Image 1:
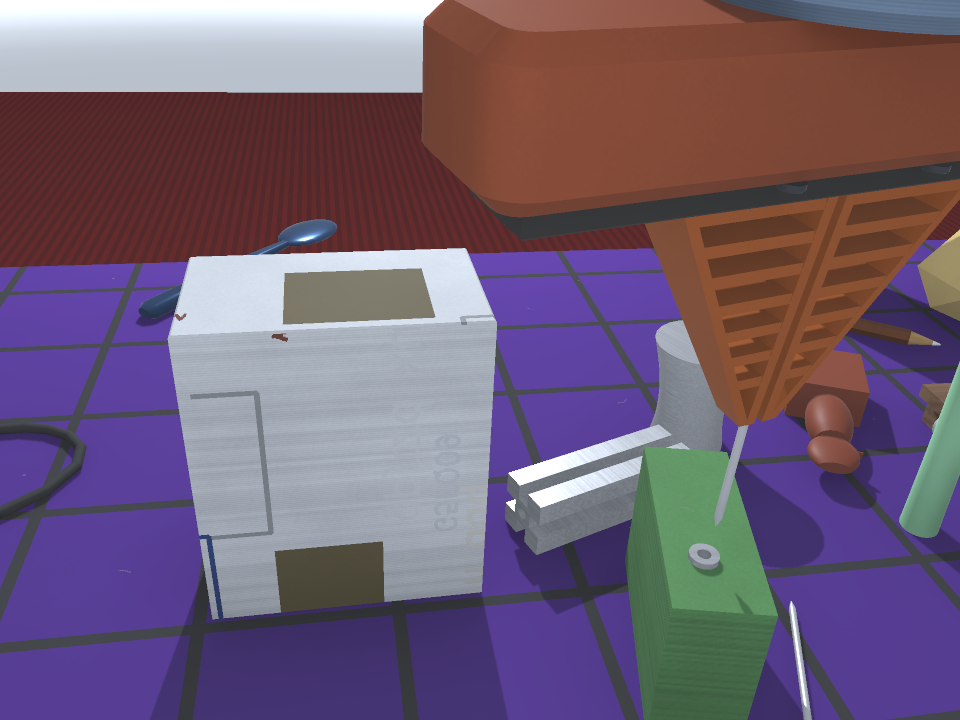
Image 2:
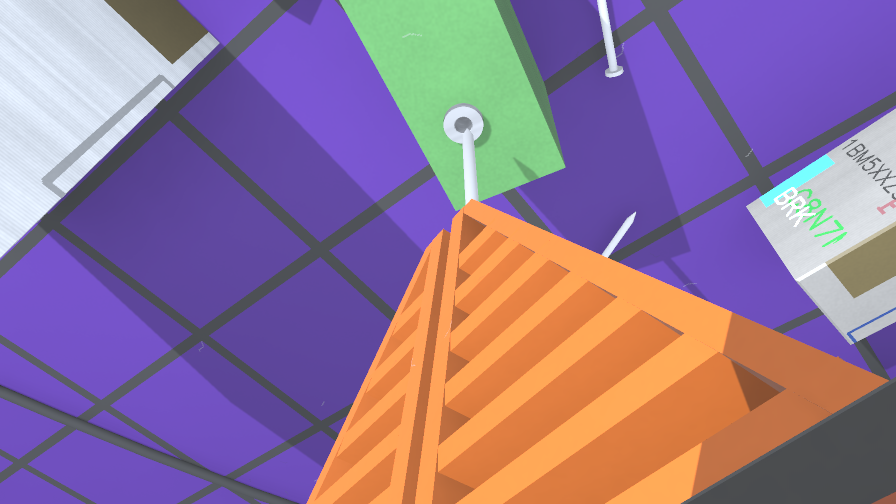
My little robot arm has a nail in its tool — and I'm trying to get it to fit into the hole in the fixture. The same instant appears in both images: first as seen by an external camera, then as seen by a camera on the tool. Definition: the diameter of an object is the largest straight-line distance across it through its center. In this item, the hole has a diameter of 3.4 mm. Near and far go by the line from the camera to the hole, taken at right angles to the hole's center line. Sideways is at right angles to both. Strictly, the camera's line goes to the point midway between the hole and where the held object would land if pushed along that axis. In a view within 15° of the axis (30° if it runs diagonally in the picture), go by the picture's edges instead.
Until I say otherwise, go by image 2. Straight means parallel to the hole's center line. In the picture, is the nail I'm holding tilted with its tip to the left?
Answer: Yes
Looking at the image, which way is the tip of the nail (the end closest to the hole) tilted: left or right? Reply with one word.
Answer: left
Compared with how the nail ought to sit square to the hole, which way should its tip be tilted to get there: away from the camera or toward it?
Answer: Away from the camera
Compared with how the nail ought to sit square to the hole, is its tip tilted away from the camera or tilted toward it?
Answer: Toward it
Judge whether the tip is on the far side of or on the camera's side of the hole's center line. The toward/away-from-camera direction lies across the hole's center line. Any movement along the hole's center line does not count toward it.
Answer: camera's side
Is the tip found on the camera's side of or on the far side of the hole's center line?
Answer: camera's side
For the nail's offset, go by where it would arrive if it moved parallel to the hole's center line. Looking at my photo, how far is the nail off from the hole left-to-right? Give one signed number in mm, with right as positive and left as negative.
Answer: +0.8 mm
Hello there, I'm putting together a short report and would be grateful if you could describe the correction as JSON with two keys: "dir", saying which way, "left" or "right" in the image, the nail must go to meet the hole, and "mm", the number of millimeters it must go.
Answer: {"dir": "left", "mm": 0.8}
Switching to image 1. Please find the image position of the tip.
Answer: (715, 525)
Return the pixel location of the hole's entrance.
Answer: (704, 553)
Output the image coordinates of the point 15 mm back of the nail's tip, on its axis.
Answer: (728, 479)
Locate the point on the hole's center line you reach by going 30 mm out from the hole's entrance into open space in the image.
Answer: (726, 458)
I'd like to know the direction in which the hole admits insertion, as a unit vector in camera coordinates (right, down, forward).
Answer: [-0.04, 0.86, 0.50]
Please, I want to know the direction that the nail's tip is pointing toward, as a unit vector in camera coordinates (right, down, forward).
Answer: [-0.06, 0.84, 0.54]
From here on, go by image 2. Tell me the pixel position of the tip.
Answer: (467, 129)
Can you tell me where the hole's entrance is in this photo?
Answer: (463, 125)
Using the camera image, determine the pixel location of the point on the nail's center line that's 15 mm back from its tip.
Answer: (470, 170)
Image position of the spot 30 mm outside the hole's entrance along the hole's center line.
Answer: (461, 205)
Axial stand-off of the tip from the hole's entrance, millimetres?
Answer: 7.6 mm
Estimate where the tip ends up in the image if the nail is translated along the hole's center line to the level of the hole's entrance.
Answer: (467, 112)
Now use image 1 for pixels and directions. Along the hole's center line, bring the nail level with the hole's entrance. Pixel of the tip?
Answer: (710, 548)
